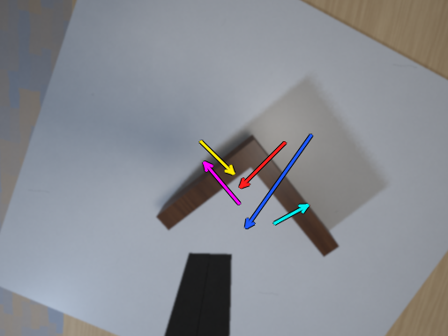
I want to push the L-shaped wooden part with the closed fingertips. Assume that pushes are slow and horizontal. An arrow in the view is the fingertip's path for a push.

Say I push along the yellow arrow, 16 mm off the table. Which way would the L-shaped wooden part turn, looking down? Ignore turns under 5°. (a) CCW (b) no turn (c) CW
b
